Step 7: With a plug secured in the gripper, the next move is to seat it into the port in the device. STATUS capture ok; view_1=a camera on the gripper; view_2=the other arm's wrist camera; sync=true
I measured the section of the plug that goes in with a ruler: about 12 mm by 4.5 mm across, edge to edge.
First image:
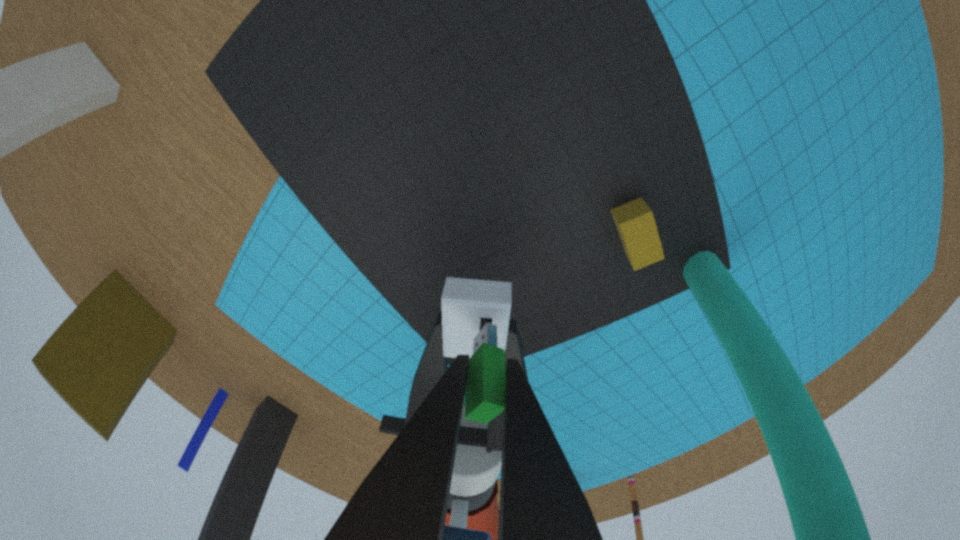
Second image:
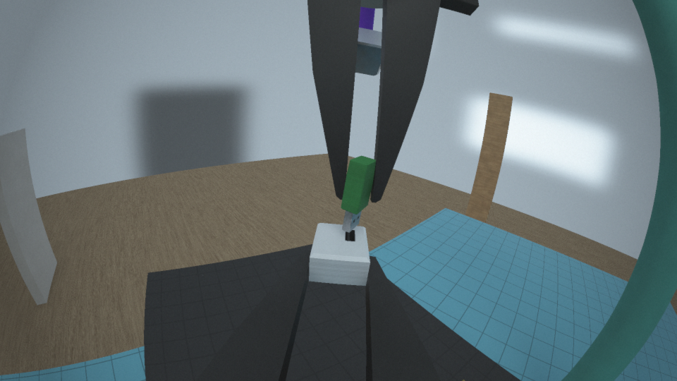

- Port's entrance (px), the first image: [486, 329]
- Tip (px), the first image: [484, 332]
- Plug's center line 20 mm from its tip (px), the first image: [485, 372]
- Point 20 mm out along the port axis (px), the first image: [482, 365]
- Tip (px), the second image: [350, 226]
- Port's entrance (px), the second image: [350, 235]
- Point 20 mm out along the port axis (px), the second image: [354, 200]
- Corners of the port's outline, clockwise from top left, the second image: [345, 229], [354, 230], [355, 241], [345, 240]
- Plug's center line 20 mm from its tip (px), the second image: [357, 193]
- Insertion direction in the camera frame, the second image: [-0.08, 0.94, 0.32]
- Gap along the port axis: 4 mm
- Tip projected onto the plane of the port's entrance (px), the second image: [349, 233]
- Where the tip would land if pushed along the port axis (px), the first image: [485, 325]
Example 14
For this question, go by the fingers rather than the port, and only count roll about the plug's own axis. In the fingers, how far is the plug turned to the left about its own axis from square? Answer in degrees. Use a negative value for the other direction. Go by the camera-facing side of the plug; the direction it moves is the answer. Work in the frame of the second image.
26
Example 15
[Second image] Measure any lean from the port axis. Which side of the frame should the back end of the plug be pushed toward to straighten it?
Left
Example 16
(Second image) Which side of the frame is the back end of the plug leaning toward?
Right
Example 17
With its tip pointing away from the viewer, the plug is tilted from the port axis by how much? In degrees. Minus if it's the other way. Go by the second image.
3
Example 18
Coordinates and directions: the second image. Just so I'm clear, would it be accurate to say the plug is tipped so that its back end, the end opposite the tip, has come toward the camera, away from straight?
Yes
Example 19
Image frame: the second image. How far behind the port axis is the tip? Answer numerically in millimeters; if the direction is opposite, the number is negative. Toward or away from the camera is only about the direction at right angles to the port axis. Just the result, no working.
2
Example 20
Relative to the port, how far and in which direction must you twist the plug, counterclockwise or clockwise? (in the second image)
Twist it 26° counterclockwise.
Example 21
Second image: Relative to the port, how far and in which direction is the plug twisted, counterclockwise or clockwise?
It's twisted 26° clockwise.
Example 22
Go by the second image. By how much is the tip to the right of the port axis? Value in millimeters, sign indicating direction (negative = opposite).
0
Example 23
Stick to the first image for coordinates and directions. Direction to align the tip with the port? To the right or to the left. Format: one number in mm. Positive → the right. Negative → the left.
0
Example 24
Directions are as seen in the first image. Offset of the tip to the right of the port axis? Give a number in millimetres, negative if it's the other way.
0
